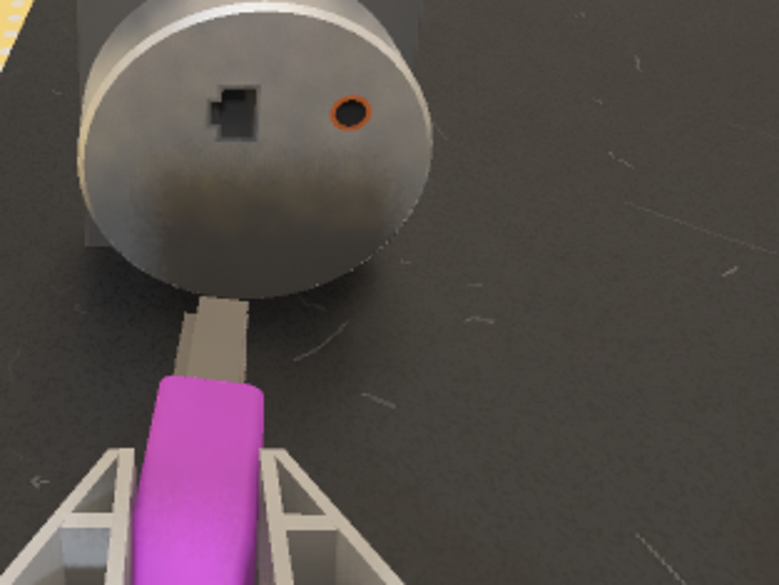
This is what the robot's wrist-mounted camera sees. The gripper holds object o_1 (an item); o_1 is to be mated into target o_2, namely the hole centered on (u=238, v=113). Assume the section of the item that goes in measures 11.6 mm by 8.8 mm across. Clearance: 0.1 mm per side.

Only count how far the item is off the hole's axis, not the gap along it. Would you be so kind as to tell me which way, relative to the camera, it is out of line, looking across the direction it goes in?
Away from the camera
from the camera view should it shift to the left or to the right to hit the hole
to the right
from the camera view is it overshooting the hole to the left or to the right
to the left
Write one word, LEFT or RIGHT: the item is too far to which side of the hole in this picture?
LEFT
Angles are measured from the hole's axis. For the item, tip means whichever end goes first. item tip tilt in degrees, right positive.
11
